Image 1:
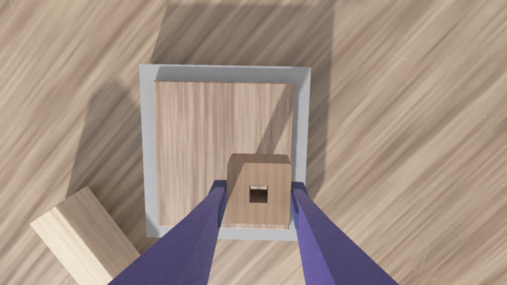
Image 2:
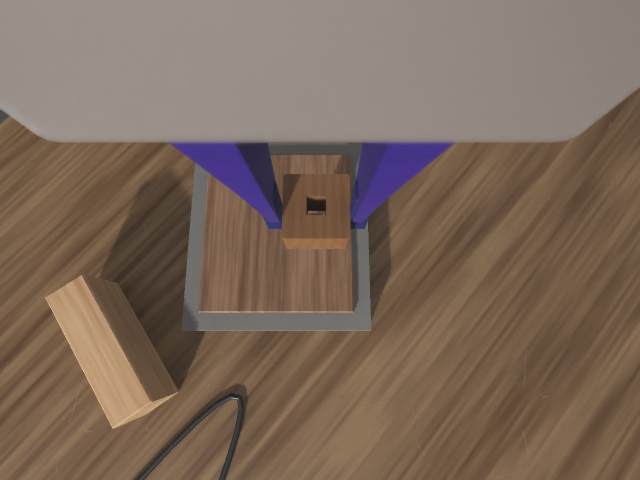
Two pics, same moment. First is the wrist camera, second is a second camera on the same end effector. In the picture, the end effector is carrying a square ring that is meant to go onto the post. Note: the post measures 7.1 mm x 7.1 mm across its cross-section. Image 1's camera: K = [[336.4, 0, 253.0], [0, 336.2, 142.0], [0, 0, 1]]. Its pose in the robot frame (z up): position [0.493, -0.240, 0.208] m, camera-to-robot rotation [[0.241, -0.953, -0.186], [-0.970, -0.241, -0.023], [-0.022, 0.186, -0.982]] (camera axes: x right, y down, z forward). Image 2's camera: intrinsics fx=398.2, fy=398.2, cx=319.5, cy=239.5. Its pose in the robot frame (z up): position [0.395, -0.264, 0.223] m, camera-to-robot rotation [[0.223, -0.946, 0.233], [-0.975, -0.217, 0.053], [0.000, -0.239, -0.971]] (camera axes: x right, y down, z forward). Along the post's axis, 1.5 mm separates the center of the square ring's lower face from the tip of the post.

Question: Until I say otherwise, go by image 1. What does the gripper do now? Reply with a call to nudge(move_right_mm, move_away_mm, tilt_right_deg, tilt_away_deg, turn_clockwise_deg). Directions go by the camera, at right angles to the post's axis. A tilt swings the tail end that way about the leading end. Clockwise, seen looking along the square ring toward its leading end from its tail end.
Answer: nudge(-0.1, -0.1, 0, 0, 0)
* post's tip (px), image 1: (258, 180)
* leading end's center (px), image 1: (258, 181)
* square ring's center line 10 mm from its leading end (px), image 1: (258, 187)
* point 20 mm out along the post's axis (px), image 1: (258, 193)
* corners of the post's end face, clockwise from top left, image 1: (253, 174), (264, 174), (264, 185), (253, 185)
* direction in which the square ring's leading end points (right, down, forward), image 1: [0.02, -0.18, 0.98]
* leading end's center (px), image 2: (316, 219)
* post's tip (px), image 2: (316, 220)
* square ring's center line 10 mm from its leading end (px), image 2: (316, 212)
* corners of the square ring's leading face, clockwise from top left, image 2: (286, 190), (346, 190), (347, 249), (285, 249)
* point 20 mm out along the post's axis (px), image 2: (316, 205)
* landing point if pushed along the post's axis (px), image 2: (316, 220)
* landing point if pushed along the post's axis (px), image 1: (258, 180)
